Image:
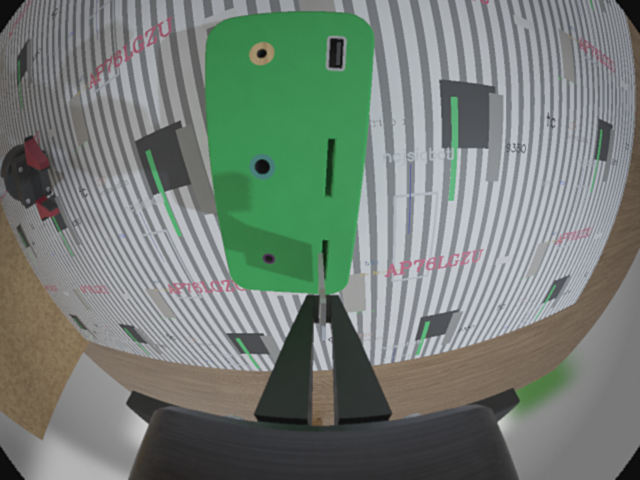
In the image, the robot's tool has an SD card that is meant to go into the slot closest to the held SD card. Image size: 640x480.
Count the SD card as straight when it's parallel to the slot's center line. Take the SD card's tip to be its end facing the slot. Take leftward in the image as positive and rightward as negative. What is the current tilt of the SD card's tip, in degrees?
3°

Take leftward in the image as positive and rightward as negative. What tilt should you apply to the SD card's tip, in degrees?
-3°

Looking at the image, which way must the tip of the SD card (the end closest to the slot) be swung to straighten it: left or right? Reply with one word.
right

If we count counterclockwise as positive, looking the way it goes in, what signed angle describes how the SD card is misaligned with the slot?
3°

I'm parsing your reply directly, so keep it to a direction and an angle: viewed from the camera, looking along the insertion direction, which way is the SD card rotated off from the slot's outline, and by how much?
counterclockwise 3°

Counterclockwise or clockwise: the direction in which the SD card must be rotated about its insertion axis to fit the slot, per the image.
clockwise

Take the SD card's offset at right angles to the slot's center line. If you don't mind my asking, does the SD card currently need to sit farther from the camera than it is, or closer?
closer

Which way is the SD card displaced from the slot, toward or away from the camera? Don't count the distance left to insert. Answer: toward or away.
away

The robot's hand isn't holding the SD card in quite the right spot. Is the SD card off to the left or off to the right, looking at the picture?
It's off to the left.

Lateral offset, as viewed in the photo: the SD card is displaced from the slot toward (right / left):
Left

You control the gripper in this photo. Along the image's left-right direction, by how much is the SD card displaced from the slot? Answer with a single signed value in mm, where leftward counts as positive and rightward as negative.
+1.8 mm
